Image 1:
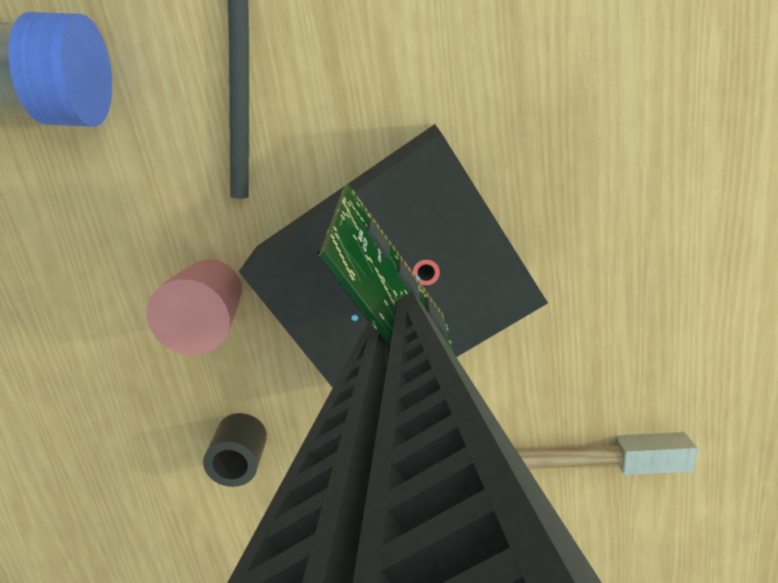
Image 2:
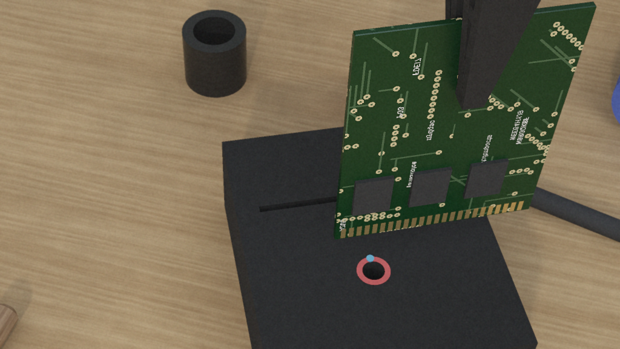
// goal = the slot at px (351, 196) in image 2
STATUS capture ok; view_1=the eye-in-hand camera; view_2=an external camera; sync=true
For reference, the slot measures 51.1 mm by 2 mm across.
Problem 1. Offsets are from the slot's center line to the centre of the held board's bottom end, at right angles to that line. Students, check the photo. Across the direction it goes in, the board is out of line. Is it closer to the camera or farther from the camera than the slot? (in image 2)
Closer
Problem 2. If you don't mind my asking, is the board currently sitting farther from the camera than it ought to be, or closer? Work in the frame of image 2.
closer
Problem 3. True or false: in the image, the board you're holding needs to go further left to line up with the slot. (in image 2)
True
